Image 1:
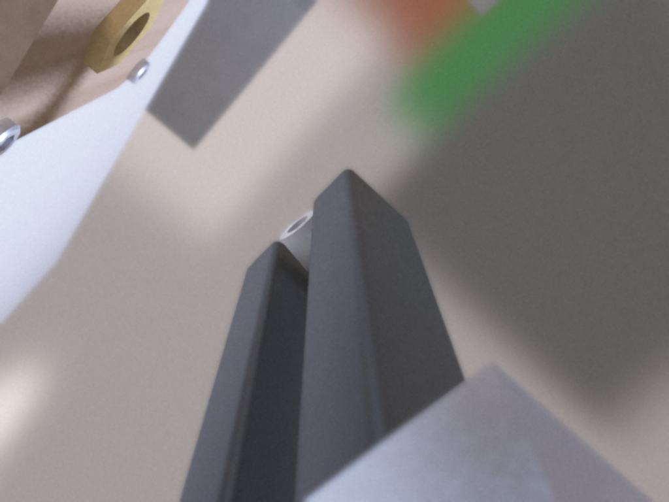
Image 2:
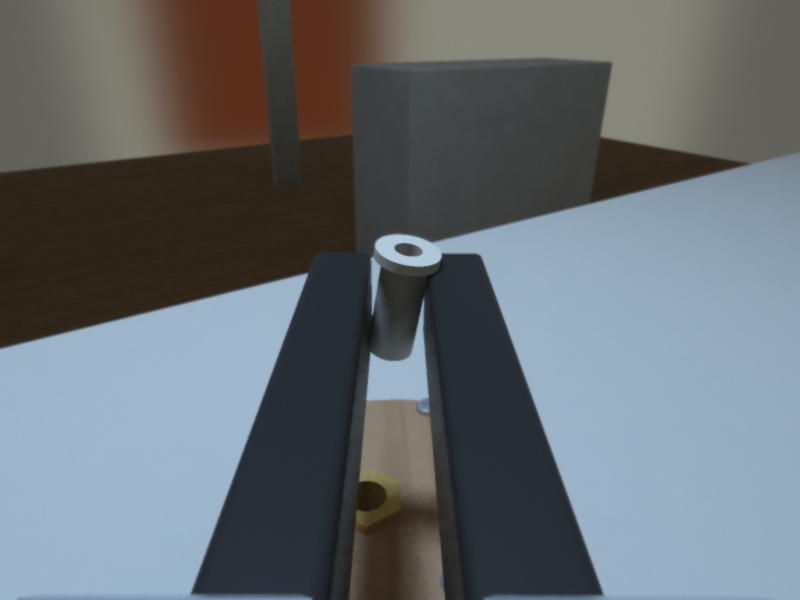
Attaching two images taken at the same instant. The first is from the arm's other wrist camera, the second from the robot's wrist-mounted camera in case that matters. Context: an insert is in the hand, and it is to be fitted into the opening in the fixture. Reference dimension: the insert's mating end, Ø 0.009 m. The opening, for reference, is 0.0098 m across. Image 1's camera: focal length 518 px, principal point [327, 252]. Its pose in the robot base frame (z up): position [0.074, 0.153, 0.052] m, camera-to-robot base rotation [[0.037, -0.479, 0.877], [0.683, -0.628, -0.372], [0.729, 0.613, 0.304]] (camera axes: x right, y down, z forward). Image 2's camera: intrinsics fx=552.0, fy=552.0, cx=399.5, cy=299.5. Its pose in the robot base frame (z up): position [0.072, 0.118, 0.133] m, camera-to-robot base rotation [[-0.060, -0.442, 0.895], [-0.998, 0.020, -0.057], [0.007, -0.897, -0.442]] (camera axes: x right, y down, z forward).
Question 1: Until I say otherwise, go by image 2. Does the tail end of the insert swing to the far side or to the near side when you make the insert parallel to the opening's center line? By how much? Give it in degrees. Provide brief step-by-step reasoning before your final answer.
If it were straight, the insert would be seen about 59° from end-on
It's seen about 54° from end-on
Its tail end leans 59 - 54 = 5° to the near side, so its tip points to the far side
Answer: far side, 5°
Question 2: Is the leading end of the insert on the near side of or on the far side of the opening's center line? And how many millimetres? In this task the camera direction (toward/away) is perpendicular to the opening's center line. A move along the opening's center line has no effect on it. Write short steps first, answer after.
Image 2: tip at [390, 347], opening at [366, 495]
Image 1: tip at [297, 224], opening at [131, 34]
Let g be the gap along the axis, d the offset away from image 2's camera, and s the offset to the right in image 2
s ≈ 5.6 mm
In image 2 it looks 27.9 mm out along the axis: 0.7 g + 0.72 d - 0.02 s = 27.9
In image 1 it looks 43.3 mm out along the axis: 0.98 g + 0.19 d + 0.06 s = 43.3
Solving: g = 44.7 mm, d = -4.6 mm
Answer: near side, 4.6 mm
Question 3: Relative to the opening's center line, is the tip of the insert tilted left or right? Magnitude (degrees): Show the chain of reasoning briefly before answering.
Tip at [390, 347]
20 mm back along its center line: [406, 259]
If it were straight, that would be at [390, 254]
The difference has a component of 16.2 px right
At about 5.44 px/mm, that's 16.2 / 5.44 = 3.0 mm
Its tail end leans asin(3.0 / 20) = 9° that way, so its tip points left
Answer: left, 9°
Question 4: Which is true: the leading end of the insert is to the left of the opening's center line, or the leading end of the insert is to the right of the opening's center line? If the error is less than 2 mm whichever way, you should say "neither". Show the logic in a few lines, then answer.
Tip at [390, 347], opening at [366, 495]
Gap along the axis ≈ 44.7 mm
Pushed straight in, it lands at [390, 509]
Its miss has a component of 23.4 px right
Scale that way ≈ 4.17 px/mm
Offset = 23.4 / 4.17 = 5.6 mm
Answer: right
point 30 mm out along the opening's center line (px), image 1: [261, 148]
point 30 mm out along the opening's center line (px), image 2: [363, 394]
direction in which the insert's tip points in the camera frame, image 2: [-0.16, 0.84, 0.52]
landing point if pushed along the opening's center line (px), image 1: [104, 62]
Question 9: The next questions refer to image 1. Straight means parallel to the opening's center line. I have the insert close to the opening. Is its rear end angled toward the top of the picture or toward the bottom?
Bottom
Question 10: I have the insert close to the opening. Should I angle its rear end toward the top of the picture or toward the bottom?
Top
